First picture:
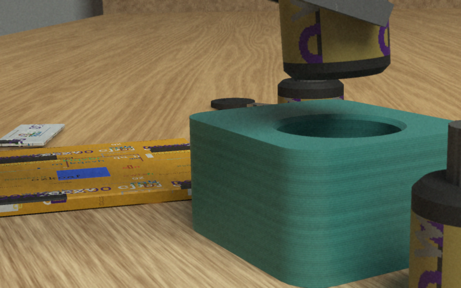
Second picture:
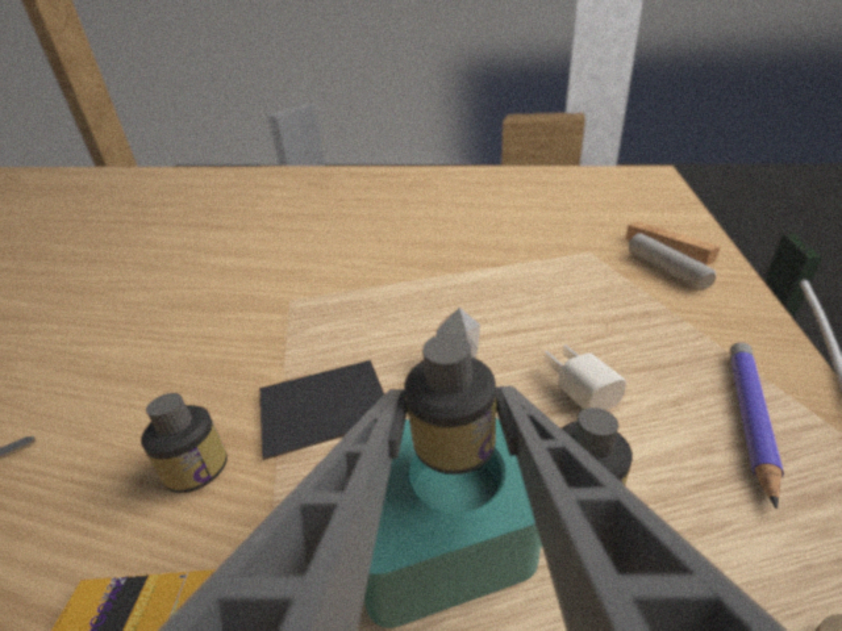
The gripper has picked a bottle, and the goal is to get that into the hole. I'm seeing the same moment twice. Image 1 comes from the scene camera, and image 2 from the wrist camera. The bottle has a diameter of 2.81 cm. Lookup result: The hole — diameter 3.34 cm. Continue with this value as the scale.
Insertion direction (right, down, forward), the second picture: [0.07, 0.85, 0.53]
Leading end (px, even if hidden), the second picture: (454, 442)
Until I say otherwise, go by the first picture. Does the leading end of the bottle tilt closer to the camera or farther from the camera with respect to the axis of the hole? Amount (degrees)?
0 degrees
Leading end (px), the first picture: (337, 74)
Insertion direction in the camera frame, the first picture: [0.02, 0.98, 0.20]
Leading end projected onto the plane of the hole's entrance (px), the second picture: (455, 469)
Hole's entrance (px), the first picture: (338, 124)
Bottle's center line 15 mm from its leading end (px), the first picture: (333, 17)
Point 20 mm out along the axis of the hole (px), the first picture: (339, 50)
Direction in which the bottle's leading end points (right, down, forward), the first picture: [0.08, 0.98, 0.19]
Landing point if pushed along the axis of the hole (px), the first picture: (336, 125)
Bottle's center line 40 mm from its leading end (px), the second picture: (447, 353)
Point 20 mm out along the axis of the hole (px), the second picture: (453, 428)
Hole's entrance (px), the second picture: (455, 468)
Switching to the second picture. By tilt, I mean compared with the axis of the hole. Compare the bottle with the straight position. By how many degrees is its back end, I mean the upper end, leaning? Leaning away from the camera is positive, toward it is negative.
-3°
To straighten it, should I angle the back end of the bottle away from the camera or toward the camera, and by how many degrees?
Away from the camera, 3 degrees
